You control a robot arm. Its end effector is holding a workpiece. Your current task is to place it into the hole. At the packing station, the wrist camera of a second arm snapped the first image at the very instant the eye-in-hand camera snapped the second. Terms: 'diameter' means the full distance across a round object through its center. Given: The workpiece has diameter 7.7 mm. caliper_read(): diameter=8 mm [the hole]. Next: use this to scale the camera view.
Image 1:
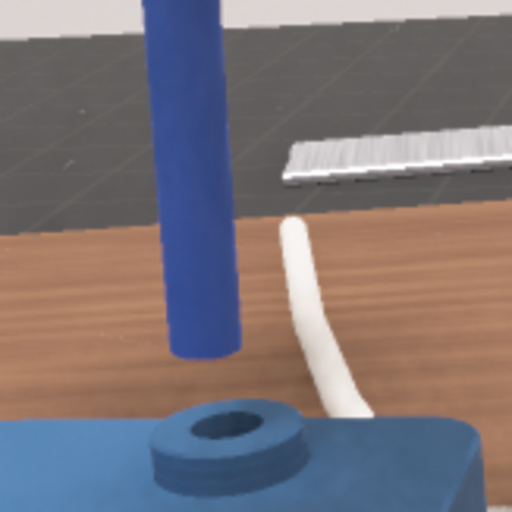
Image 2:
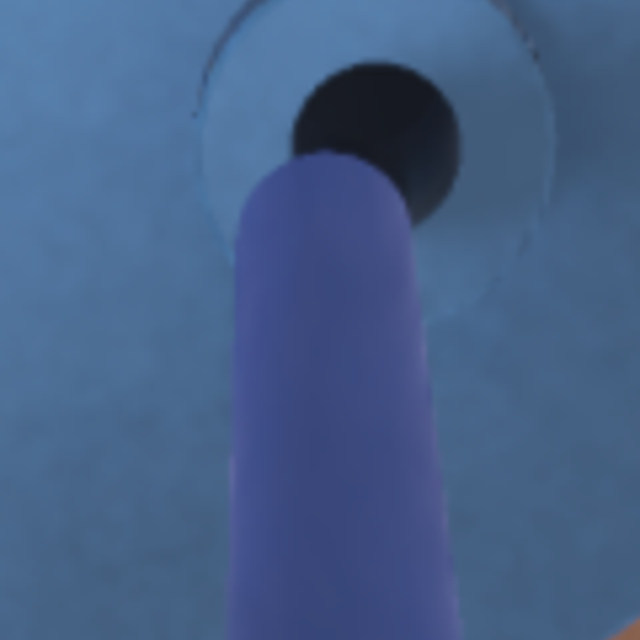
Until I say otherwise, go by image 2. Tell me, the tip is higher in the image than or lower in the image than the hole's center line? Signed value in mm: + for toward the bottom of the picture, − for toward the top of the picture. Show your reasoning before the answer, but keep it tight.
Tip at (323, 240), hole at (375, 149)
Gap along the axis ≈ 10.2 mm
Pushed straight in, it lands at (321, 185)
Its miss has a component of 35.3 px toward the bottom of the picture
Scale that way ≈ 22.02 px/mm
Offset = 35.3 / 22.02 = 1.6 mm
Answer: 1.6

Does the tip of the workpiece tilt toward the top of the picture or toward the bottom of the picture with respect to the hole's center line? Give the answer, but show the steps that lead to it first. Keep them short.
Tip at (323, 240)
30 mm back along its center line: (338, 534)
If it were straight, that would be at (333, 458)
The difference has a component of 76.7 px toward the bottom of the picture
At about 29.53 px/mm, that's 76.7 / 29.53 = 2.6 mm
Its rear end leans asin(2.6 / 30) = 5° that way, so its tip points toward the top of the picture
Answer: Up

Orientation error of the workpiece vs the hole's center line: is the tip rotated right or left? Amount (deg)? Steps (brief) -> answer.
Tip at (323, 240)
30 mm back along its center line: (338, 534)
If it were straight, that would be at (333, 458)
The difference has a component of 5.4 px right
At about 28.61 px/mm, that's 5.4 / 28.61 = 0.2 mm
Its rear end leans asin(0.2 / 30) = 0° that way
Answer: 0°
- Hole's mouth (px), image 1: (226, 425)
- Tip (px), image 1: (206, 346)
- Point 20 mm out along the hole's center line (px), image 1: (203, 250)
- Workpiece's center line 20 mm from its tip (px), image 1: (193, 165)
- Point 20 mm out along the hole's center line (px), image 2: (388, 260)
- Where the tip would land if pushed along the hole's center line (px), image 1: (218, 435)

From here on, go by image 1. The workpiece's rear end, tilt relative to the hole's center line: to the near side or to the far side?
Near side
